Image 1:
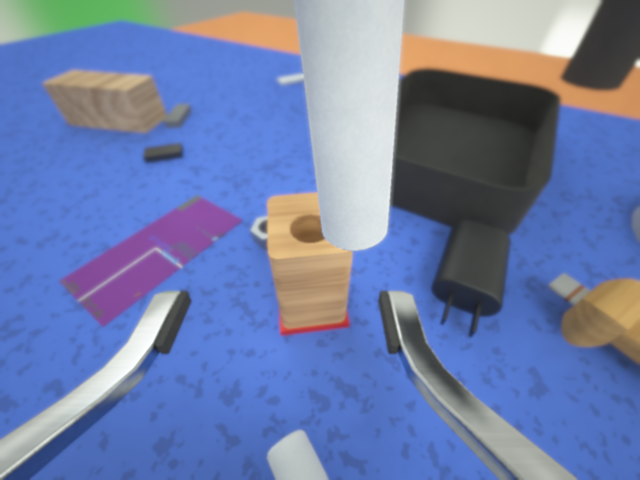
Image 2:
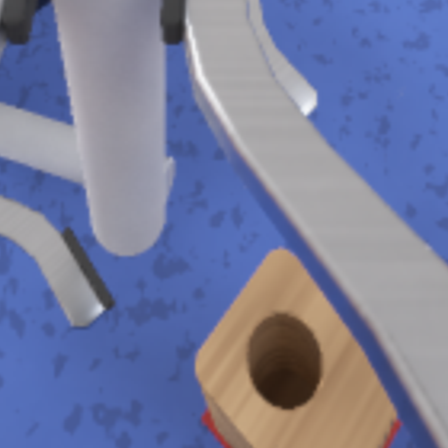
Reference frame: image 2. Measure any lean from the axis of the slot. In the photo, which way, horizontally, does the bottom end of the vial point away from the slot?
Left
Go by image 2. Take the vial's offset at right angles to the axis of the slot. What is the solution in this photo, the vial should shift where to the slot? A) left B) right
B
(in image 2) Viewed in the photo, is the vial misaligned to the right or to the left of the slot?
Left
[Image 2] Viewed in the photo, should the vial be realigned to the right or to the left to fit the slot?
Right
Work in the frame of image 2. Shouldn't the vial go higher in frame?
No
